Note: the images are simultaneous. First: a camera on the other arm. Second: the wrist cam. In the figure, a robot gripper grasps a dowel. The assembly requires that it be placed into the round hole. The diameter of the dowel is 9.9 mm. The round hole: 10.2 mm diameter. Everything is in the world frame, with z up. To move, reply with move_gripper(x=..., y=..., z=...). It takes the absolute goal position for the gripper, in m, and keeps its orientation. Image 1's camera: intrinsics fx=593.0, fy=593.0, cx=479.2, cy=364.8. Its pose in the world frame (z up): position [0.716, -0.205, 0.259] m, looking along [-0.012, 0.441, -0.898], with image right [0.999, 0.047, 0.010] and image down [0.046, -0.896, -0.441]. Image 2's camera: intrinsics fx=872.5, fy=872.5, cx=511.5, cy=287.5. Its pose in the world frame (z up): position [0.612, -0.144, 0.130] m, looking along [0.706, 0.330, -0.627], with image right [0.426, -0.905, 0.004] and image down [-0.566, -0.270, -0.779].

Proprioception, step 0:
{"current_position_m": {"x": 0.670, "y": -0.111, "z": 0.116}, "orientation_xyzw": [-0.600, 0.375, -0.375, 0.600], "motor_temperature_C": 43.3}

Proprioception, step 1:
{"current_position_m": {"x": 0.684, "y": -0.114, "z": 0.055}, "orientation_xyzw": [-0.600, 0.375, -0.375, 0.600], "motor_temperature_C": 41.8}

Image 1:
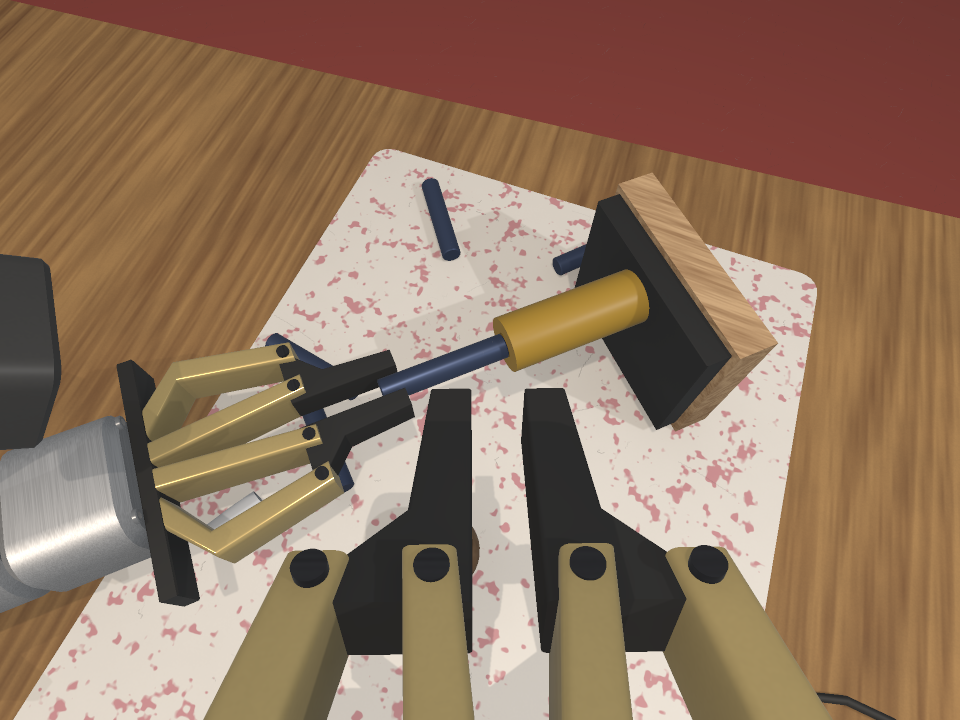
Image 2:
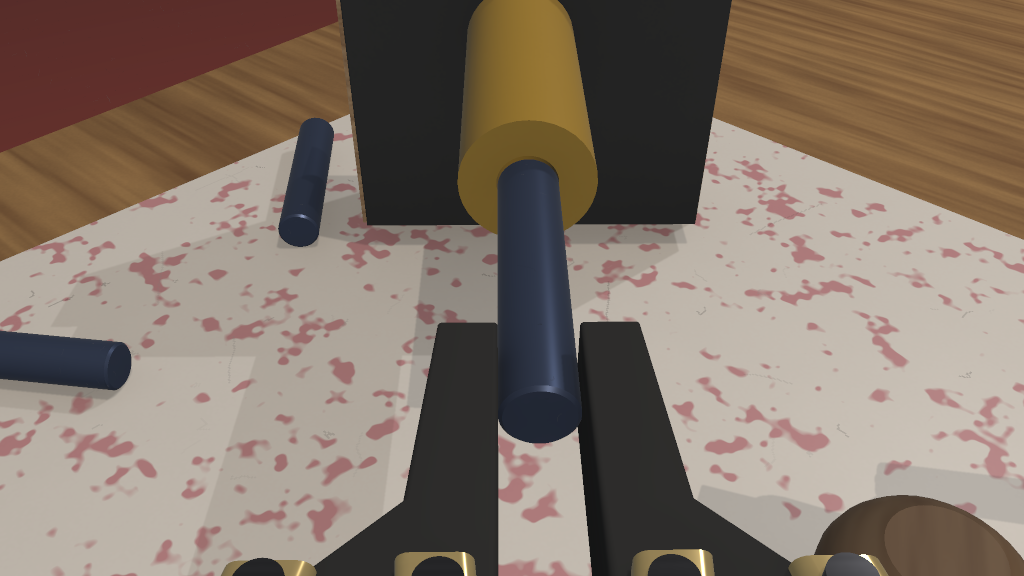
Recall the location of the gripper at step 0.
{"x": 0.670, "y": -0.111, "z": 0.116}
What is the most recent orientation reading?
[-0.600, 0.375, -0.375, 0.600]
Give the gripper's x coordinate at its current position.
0.684 m
